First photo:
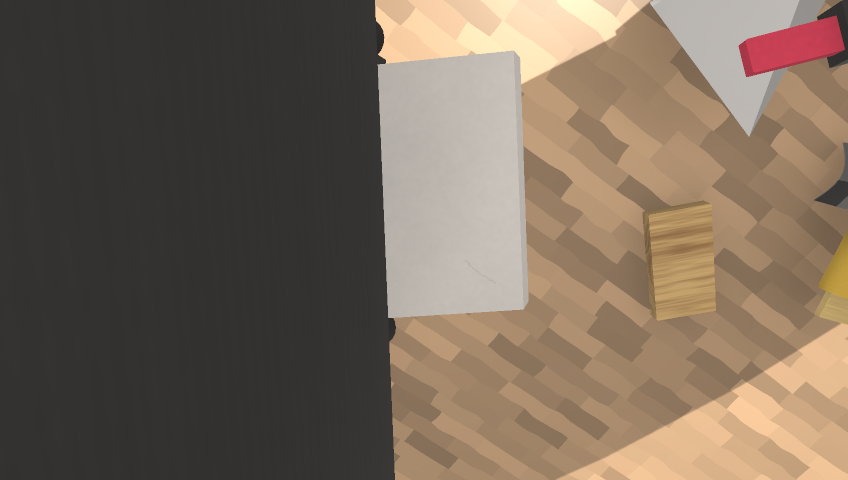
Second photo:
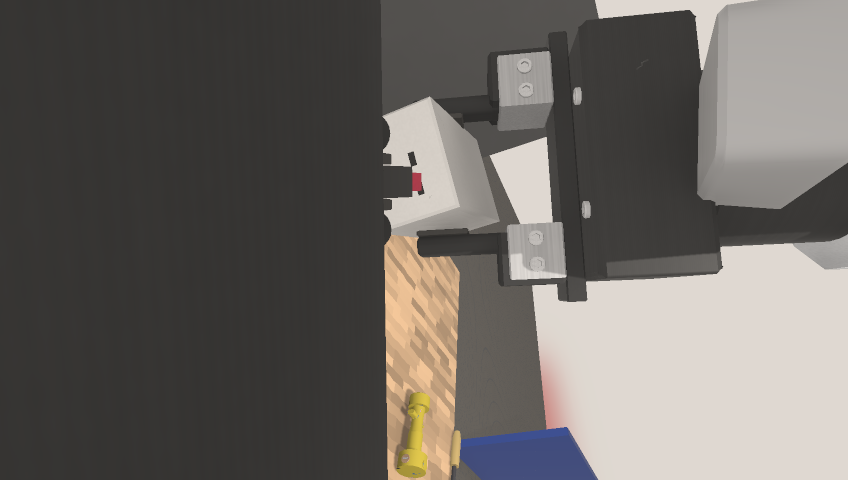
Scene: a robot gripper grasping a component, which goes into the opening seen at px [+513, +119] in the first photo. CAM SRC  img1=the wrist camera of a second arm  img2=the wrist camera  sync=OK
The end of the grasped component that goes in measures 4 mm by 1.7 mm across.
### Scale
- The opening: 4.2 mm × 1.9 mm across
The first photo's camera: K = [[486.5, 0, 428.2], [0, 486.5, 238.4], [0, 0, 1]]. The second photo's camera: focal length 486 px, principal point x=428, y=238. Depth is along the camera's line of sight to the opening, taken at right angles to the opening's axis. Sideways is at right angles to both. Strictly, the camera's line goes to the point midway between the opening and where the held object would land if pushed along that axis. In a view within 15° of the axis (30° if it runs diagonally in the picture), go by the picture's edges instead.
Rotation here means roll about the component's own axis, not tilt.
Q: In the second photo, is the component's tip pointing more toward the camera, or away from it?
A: away
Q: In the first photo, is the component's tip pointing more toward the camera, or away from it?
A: toward
